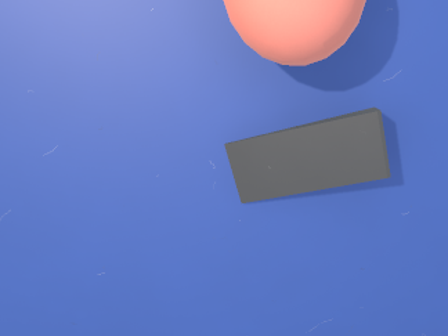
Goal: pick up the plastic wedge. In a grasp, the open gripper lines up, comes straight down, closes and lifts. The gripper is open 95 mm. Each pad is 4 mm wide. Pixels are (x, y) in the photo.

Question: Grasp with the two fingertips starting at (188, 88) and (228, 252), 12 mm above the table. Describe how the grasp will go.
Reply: The fingers miss it, and close on air.
